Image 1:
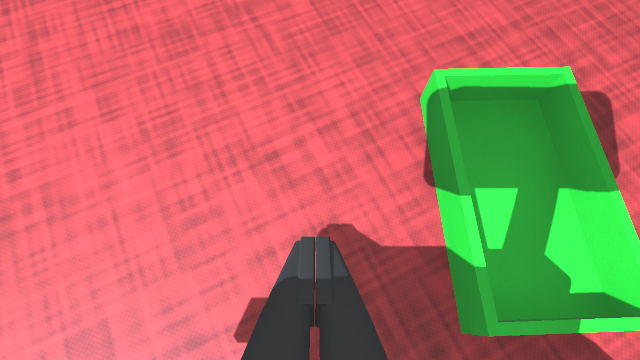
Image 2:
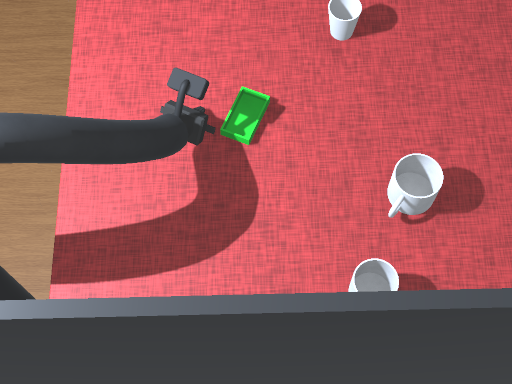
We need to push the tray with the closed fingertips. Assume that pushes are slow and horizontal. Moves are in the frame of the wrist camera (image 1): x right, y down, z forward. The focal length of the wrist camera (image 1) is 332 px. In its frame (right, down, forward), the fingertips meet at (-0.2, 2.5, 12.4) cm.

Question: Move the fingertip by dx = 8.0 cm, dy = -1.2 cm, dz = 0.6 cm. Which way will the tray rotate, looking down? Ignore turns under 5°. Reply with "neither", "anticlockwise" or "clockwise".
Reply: anticlockwise
